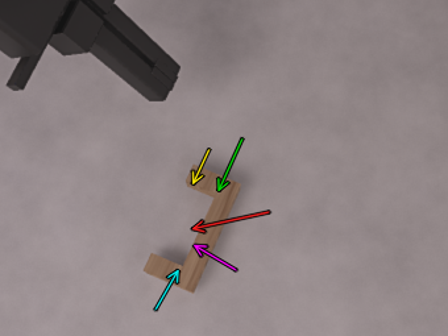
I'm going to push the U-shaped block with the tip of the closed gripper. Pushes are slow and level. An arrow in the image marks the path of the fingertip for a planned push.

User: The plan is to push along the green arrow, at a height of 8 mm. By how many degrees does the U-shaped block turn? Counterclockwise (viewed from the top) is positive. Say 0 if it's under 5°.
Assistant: 0
